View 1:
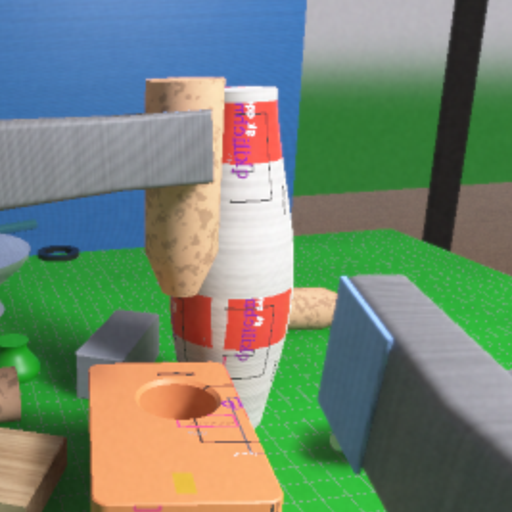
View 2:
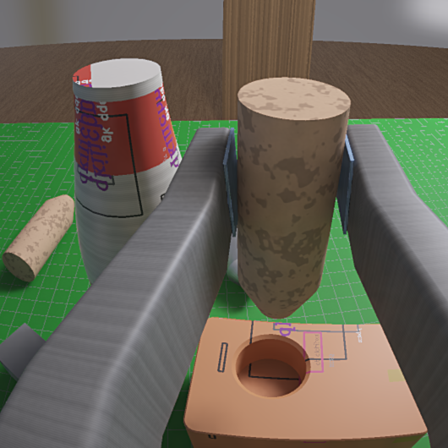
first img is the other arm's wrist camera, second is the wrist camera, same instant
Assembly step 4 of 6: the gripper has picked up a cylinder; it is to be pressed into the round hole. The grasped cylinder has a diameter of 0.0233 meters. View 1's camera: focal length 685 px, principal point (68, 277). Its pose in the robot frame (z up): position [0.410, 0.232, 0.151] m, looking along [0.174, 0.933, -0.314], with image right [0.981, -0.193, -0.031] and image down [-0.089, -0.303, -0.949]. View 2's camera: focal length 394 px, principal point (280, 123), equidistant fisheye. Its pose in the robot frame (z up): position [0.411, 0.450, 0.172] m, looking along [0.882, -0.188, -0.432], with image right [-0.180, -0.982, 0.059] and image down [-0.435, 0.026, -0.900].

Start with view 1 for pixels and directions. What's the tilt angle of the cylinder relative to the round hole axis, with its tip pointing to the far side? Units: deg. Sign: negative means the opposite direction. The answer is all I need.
0
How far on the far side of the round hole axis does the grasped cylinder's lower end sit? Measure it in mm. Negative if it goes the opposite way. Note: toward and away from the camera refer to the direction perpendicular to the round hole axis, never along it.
-0.1
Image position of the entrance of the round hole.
(177, 397)
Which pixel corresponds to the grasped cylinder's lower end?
(180, 291)
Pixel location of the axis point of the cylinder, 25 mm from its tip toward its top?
(181, 216)
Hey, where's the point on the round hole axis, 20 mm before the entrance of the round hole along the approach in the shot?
(179, 344)
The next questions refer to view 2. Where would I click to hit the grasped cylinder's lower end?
(277, 304)
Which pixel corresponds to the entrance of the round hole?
(271, 365)
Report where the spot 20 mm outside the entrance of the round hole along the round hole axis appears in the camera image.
(273, 337)
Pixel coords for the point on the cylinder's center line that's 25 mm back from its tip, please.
(282, 245)
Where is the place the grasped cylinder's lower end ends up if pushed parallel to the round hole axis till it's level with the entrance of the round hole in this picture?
(271, 365)
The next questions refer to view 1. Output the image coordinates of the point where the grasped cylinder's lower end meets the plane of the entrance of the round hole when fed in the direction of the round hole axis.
(177, 398)
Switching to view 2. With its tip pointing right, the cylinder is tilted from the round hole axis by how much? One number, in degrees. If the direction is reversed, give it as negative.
0
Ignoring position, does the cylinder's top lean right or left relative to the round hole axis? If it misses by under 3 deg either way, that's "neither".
neither
